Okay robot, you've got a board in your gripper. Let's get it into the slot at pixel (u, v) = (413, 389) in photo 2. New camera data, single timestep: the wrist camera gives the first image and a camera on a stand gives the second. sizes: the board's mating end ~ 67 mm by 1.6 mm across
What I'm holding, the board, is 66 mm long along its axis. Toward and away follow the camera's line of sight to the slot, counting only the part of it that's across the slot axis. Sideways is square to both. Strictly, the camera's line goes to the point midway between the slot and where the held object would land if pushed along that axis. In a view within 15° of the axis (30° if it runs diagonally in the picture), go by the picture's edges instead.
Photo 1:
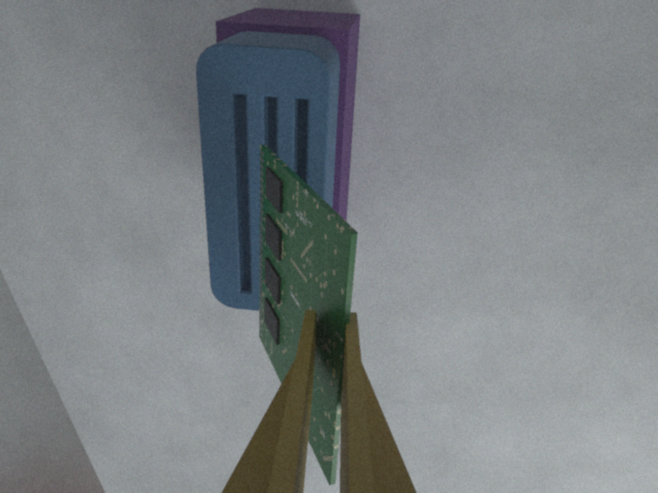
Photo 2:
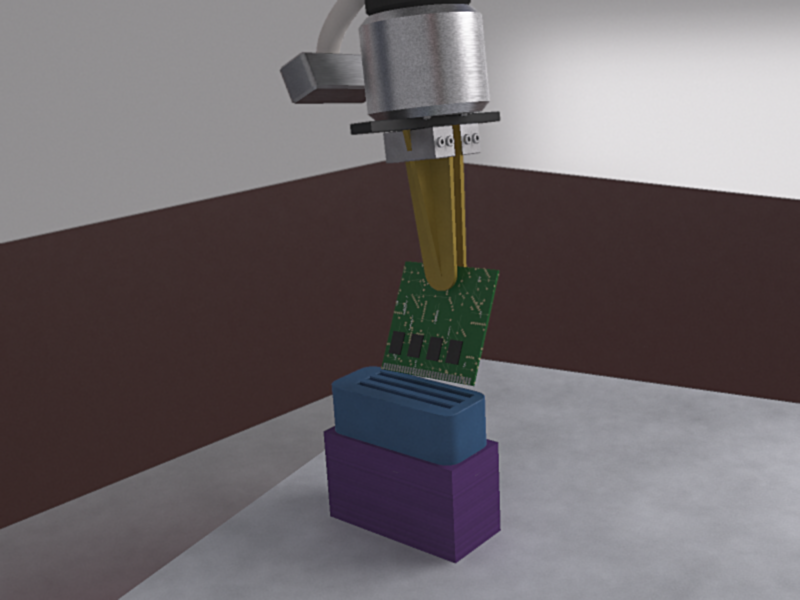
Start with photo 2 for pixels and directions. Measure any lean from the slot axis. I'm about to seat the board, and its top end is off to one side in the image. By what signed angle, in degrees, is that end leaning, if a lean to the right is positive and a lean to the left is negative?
15°

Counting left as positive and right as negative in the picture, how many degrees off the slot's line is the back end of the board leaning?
-15°

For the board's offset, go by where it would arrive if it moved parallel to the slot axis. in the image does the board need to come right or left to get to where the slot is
left

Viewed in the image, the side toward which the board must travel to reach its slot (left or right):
Left

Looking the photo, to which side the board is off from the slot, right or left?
Right

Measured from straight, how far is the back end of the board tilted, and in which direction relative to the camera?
24°, away from the camera

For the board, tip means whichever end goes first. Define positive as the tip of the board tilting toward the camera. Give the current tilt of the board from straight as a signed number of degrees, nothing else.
24

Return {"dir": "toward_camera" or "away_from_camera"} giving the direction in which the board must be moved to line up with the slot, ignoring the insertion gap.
{"dir": "away_from_camera"}

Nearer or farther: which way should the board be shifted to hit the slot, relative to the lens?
Farther
